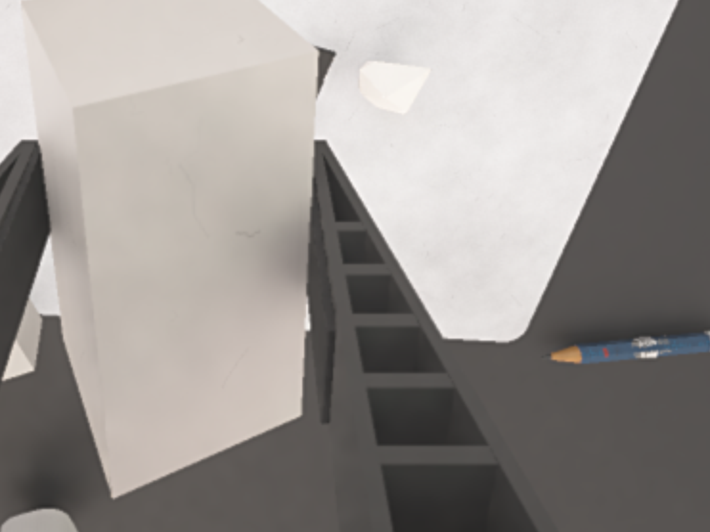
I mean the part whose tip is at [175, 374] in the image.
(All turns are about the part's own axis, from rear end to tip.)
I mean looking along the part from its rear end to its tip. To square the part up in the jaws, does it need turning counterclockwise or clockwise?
Clockwise
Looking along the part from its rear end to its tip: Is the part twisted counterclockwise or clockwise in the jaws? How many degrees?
Counterclockwise, 25.0 degrees
